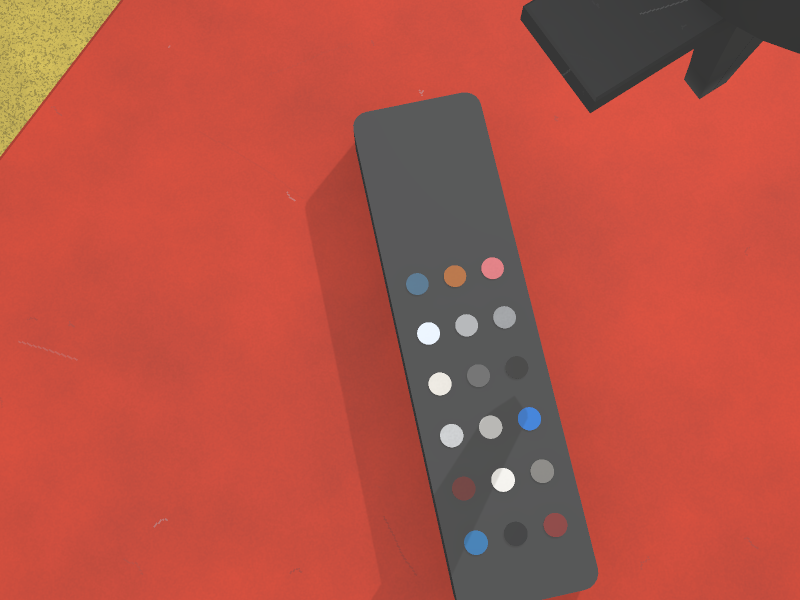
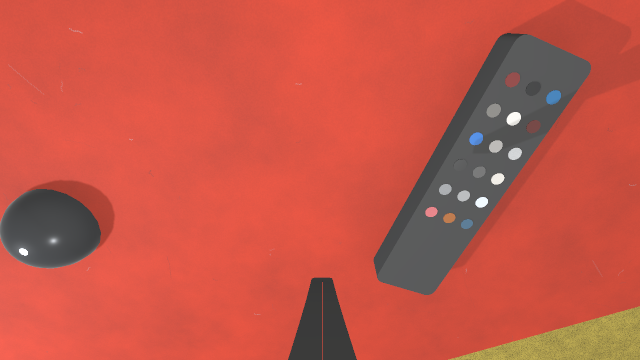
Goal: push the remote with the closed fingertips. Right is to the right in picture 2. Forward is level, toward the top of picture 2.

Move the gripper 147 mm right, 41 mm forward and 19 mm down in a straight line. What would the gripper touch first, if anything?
Nothing
